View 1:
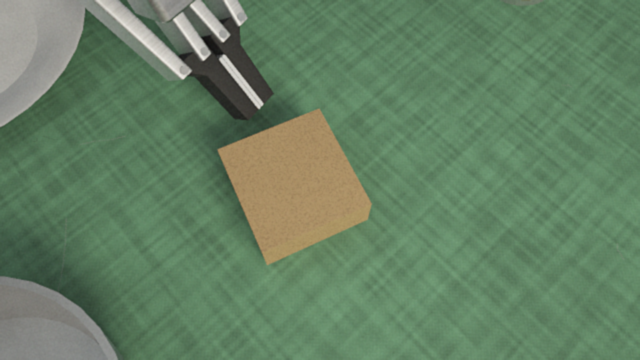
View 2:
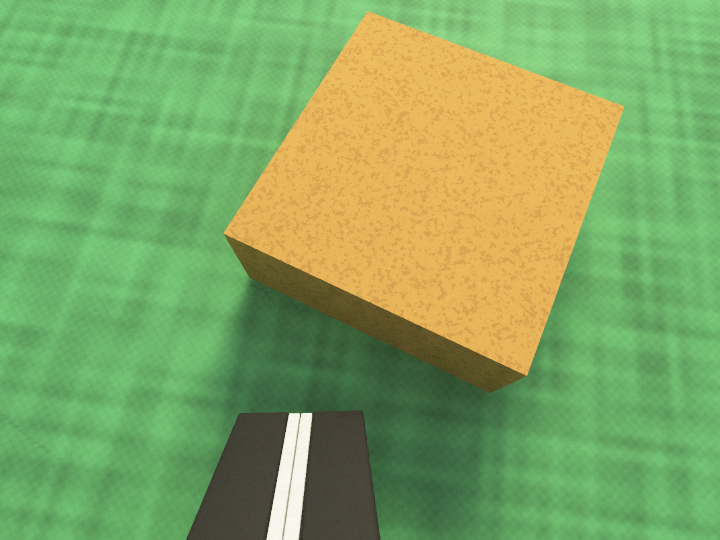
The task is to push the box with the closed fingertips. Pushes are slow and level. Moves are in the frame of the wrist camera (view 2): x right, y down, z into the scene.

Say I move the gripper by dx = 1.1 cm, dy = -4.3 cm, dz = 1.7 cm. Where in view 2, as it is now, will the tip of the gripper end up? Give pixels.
(359, 233)

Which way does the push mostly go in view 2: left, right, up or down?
up

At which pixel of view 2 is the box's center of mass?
(427, 196)

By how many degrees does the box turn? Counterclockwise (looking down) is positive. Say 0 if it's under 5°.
-8

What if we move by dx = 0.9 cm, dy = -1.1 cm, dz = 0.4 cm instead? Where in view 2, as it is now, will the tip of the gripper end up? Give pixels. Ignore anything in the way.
(351, 389)
